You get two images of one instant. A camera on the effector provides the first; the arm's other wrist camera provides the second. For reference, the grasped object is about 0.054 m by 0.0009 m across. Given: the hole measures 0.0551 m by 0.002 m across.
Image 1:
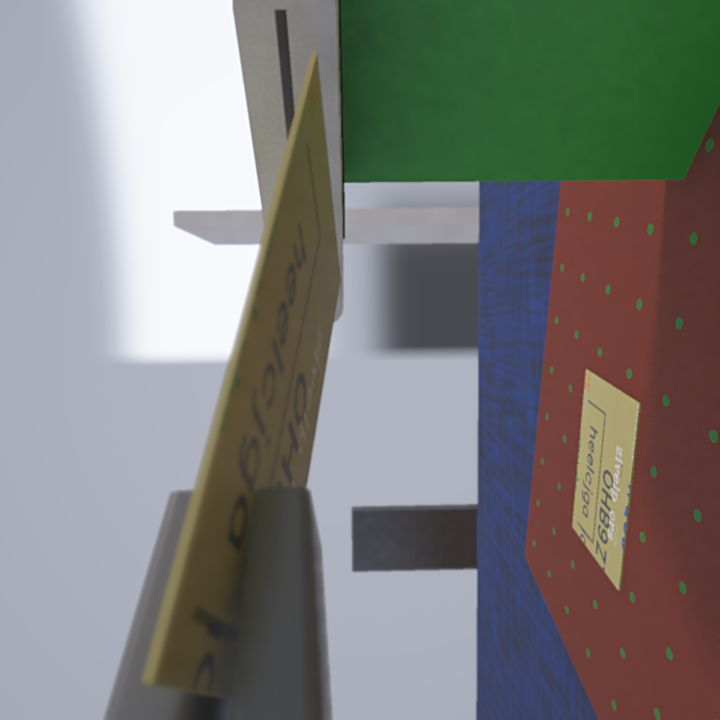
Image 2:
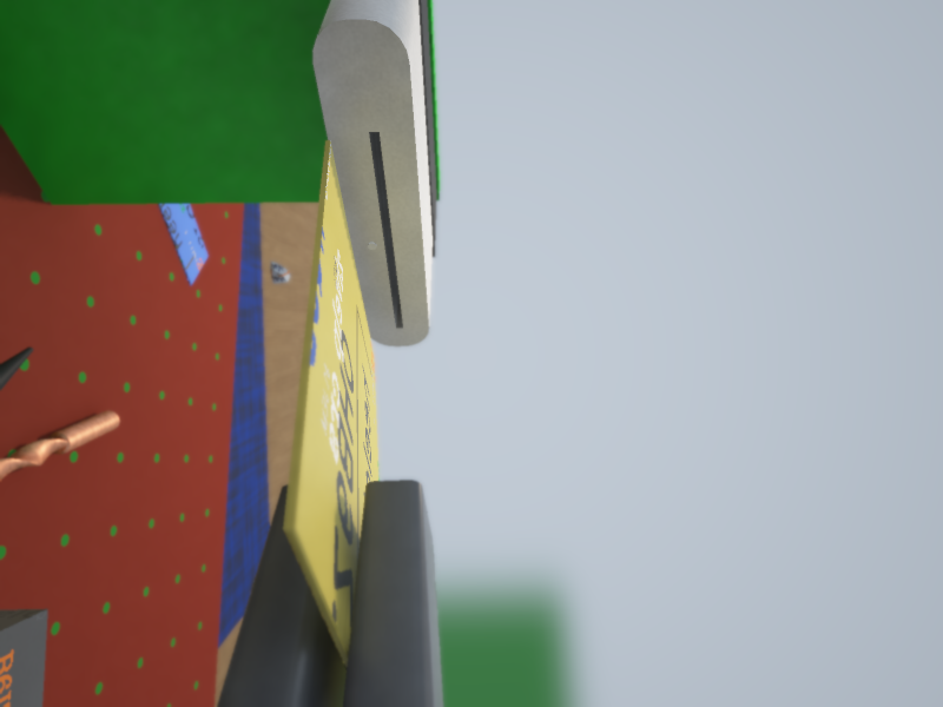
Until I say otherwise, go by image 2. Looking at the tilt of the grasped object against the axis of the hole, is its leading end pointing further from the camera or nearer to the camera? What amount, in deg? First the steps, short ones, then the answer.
If it were straight, the grasped object would be seen about 41° from end-on
It's seen about 30° from end-on
Its back end leans 41 - 30 = 11° nearer to the camera, so its leading end points further from the camera
Answer: 11 degrees further
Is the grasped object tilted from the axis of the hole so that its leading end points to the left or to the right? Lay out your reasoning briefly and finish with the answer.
Leading end at [353, 263]
50 mm back along its center line: [352, 429]
If it were straight, that would be at [319, 463]
The difference has a component of 29.1 px to the right
At about 6.46 px/mm, that's 29.1 / 6.46 = 4.5 mm
Its back end leans asin(4.5 / 50) = 5° that way, so its leading end points to the left
Answer: left
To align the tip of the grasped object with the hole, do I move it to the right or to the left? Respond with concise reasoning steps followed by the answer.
Leading end at [353, 263], hole at [388, 245]
Gap along the axis ≈ 7.5 mm
Pushed straight in, it lands at [356, 241]
Its miss has a component of 32.1 px to the left
Scale that way ≈ 4.46 px/mm
Offset = 32.1 / 4.46 = 7.2 mm
Answer: right
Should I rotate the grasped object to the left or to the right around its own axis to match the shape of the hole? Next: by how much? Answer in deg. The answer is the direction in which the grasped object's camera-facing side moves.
2 degrees right
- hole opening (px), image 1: [294, 162]
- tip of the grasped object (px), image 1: [329, 187]
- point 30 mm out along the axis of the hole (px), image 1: [284, 257]
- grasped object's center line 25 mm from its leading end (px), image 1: [309, 288]
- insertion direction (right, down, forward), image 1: [-0.02, -0.75, 0.66]
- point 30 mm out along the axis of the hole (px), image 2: [377, 342]
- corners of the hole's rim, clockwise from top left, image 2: [369, 134], [379, 133], [403, 327], [395, 327]
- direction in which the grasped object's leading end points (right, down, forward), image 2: [-0.15, -0.63, 0.76]
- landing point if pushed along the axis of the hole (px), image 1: [329, 166]
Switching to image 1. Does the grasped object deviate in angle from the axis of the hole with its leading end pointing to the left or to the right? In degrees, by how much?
6 degrees right
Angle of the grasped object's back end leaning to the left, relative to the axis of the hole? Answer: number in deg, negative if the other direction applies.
6
